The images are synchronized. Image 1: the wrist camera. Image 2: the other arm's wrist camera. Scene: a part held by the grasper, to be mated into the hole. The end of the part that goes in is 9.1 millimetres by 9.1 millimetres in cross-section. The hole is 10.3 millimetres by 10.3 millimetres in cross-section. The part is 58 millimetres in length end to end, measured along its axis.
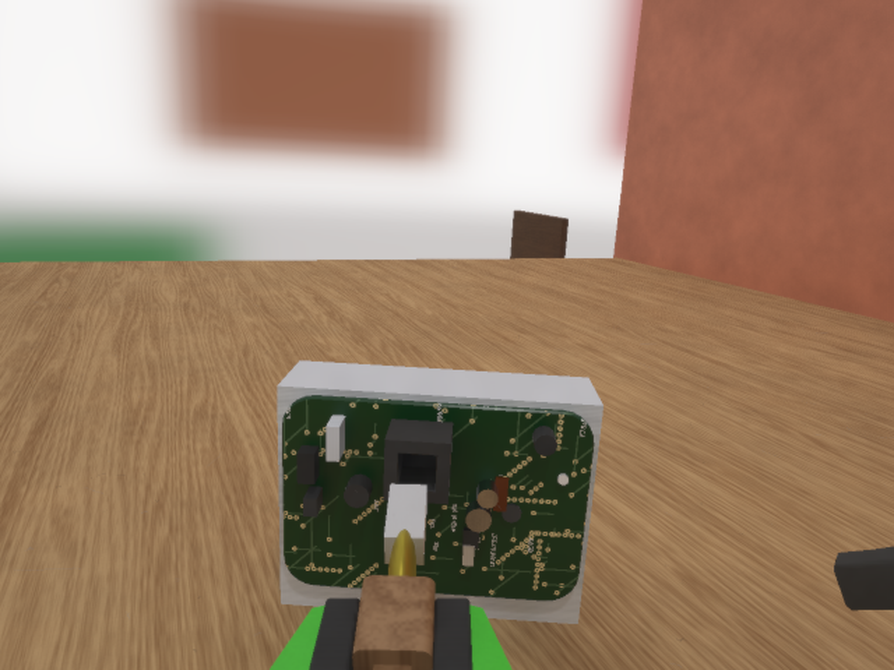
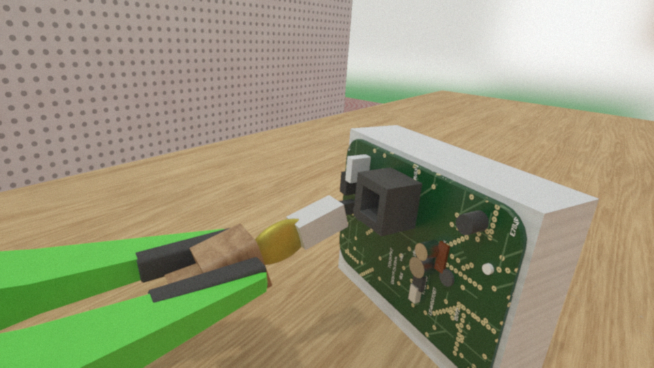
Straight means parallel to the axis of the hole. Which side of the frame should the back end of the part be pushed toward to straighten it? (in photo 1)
Left

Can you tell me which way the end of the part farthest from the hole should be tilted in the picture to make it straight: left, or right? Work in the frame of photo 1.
Left

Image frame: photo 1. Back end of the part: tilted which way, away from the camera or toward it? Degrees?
Away from the camera, 17°

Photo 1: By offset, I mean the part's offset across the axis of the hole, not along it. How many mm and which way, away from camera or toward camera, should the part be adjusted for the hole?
1.2 mm toward the camera.

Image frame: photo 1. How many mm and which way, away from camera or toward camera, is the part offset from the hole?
1.2 mm away from the camera.

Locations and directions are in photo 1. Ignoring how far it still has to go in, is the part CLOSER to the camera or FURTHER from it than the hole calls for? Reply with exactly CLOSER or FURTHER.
FURTHER

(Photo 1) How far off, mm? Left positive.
0.8 mm

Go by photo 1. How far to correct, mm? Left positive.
-0.8 mm
